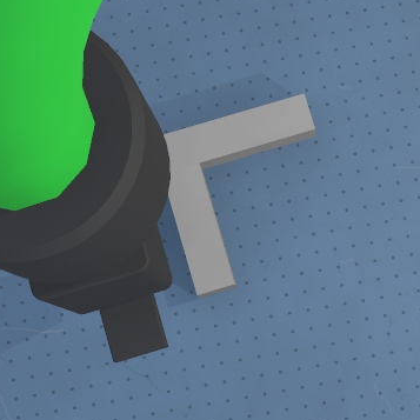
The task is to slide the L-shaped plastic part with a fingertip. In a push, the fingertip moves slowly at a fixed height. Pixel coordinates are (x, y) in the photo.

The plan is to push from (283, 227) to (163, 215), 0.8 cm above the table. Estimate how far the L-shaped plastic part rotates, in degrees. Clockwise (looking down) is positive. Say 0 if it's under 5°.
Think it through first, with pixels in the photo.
In the photo, it goes mostly left.
The center of mass is at (219, 178).
The push's line passes below the center of mass.
Pushing left, below the center of mass, turns it clockwise.
Answer: 29
